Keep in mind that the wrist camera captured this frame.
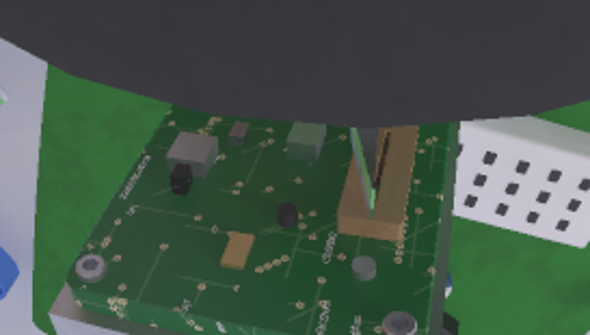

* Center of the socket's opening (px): x=381, y=163
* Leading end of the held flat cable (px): x=360, y=175
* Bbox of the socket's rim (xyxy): [371, 130, 391, 200]
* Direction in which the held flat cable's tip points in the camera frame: [-0.03, 0.72, 0.70]
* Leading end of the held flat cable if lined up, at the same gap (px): x=382, y=156
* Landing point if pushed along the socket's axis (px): x=360, y=182
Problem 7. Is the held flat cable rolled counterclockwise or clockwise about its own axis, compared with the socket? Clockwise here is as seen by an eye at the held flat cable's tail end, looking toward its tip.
Counterclockwise
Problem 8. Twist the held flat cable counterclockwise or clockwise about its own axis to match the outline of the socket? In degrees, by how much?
20° clockwise
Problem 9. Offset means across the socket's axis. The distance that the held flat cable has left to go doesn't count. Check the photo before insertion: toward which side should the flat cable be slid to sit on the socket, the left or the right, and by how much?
The right, 4.4 mm
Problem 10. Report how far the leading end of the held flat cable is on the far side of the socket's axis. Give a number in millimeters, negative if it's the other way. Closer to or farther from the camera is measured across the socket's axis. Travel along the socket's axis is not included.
-7.1
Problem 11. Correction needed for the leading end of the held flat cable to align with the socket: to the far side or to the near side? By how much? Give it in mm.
7.1 mm to the far side
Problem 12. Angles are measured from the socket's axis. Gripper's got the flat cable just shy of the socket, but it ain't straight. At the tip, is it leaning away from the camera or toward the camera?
Away
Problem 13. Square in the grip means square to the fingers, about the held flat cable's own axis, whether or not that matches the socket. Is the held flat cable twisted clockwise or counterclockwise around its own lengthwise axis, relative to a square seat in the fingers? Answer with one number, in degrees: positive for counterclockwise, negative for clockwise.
11
